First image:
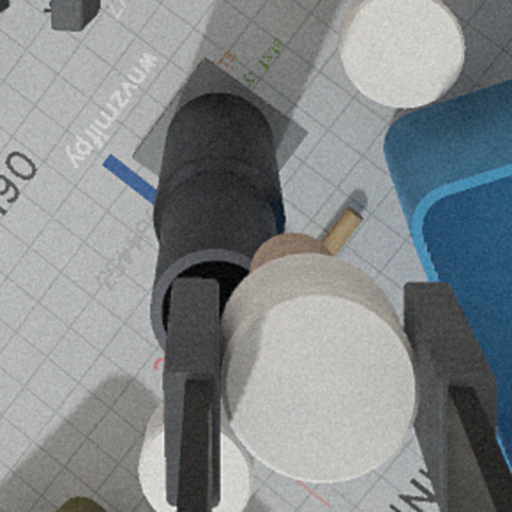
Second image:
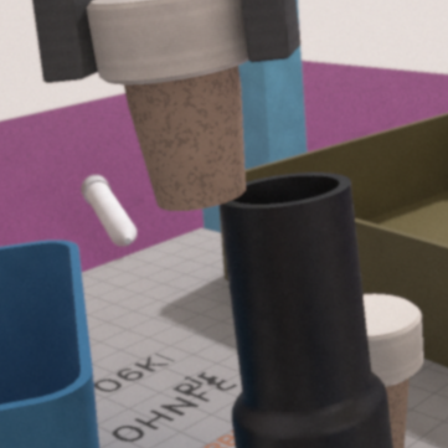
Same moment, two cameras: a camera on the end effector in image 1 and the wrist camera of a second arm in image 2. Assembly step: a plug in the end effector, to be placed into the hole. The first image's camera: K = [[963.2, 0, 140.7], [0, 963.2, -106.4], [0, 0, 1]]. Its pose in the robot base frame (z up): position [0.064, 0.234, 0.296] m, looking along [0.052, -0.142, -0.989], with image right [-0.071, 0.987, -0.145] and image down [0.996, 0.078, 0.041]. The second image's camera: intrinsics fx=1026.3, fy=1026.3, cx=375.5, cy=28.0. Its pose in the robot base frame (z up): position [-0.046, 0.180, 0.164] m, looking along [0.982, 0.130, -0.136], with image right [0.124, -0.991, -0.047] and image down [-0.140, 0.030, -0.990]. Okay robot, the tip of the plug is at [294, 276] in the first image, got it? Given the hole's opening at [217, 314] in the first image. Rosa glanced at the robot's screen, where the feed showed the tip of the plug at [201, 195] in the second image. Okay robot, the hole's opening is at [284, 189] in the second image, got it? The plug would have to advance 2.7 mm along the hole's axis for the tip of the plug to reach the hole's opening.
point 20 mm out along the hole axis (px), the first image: [217, 370]
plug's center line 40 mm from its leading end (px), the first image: [318, 381]
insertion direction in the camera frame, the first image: [0.08, -0.08, 0.99]
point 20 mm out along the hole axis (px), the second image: [274, 95]
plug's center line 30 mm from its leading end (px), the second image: [177, 50]
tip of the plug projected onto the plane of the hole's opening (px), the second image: [203, 208]
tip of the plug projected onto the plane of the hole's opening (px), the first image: [293, 270]
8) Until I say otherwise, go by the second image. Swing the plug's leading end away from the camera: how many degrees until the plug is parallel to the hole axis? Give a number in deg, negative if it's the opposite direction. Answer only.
-3
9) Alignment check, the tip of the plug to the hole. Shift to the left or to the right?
right
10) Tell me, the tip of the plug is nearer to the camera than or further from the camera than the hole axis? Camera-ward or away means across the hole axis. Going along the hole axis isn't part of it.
nearer
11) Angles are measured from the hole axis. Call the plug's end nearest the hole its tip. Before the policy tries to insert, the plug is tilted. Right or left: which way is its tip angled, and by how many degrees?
Right, 2 degrees
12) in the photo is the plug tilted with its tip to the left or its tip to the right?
right
